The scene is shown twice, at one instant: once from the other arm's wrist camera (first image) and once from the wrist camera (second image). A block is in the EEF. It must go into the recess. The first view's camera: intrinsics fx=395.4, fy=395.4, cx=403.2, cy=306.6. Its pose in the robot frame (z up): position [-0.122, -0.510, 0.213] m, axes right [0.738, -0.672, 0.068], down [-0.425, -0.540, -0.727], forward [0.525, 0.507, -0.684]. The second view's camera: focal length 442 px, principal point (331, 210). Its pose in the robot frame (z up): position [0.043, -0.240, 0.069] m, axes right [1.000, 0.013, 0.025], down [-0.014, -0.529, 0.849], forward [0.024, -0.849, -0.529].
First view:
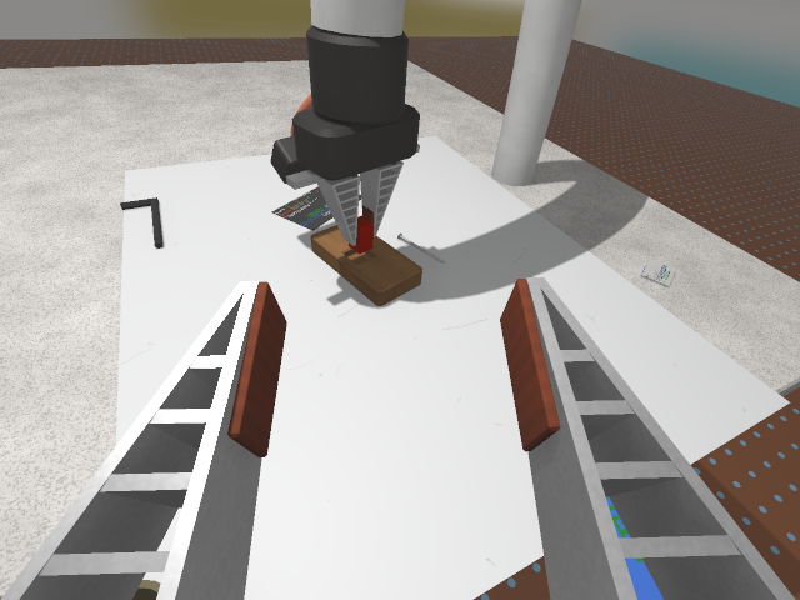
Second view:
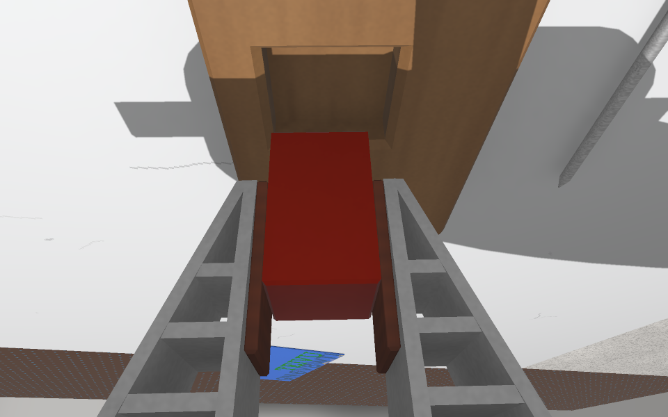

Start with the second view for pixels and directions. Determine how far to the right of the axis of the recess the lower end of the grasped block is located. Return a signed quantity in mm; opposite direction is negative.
-2.0
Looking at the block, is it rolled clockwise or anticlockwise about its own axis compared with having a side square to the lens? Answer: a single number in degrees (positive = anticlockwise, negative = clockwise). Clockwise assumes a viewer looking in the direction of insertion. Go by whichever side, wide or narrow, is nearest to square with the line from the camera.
0
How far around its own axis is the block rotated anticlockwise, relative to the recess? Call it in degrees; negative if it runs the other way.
0
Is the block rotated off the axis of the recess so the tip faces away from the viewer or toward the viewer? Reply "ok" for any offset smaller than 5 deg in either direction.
ok
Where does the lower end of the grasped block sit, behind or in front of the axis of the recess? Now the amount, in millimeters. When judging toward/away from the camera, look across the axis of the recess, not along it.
Behind, 3.6 mm
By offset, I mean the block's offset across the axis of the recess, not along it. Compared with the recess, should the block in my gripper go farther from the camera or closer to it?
It should go closer to the camera.
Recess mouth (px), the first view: (360, 253)
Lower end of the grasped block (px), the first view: (360, 247)
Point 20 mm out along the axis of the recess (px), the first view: (359, 233)
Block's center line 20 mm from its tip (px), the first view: (360, 226)
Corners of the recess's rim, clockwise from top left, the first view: (342, 252), (362, 243), (377, 255), (357, 264)
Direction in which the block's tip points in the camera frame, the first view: [-0.07, 0.73, 0.68]
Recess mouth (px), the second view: (330, 104)
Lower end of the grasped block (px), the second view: (320, 160)
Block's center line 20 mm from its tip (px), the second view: (321, 274)
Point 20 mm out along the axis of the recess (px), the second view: (334, 206)
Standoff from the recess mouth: 8.7 mm
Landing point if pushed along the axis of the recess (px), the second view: (319, 120)
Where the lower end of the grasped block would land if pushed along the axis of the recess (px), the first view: (360, 256)
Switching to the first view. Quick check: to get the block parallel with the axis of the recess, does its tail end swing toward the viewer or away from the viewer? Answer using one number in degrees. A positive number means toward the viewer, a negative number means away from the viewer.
0
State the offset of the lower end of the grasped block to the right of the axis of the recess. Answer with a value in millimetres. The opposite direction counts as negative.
0.7
